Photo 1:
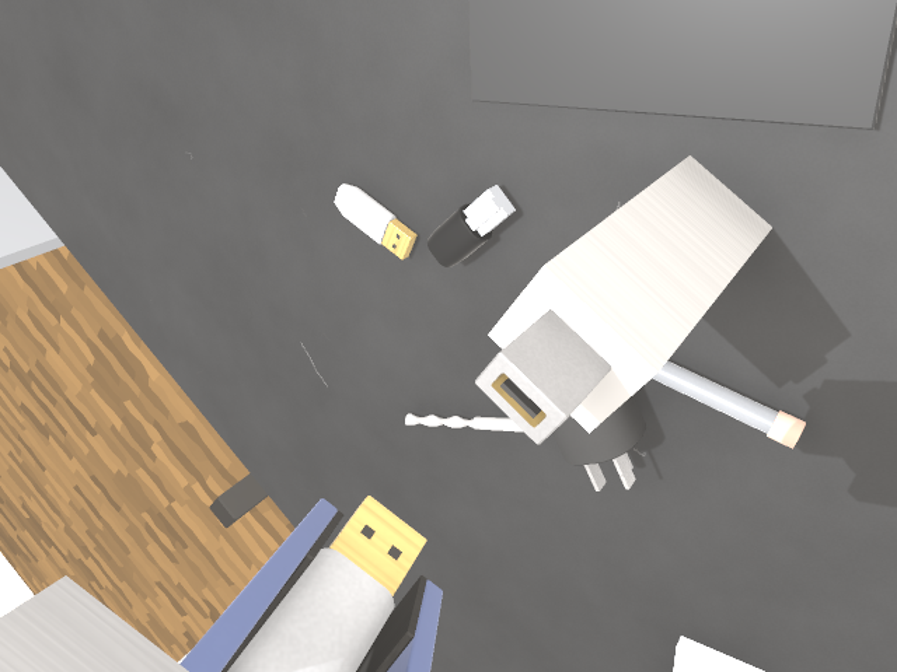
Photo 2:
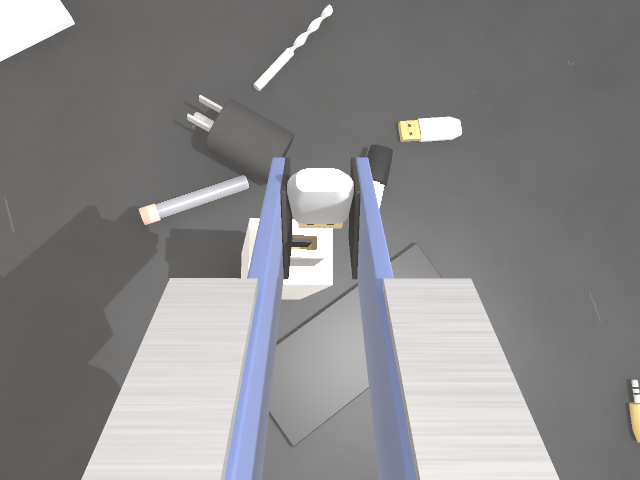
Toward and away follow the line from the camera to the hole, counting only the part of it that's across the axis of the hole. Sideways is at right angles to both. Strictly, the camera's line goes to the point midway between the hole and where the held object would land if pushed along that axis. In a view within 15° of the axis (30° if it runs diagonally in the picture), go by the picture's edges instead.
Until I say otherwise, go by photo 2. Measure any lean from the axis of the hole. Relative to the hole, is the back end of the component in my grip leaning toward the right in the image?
No
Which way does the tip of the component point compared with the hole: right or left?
Right
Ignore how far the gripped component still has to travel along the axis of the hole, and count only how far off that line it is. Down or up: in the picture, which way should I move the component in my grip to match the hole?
up
